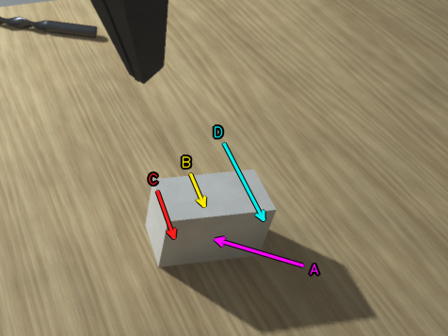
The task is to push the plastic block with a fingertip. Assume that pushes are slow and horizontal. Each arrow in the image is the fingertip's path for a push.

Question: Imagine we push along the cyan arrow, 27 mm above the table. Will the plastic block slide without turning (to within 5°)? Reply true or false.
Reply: false
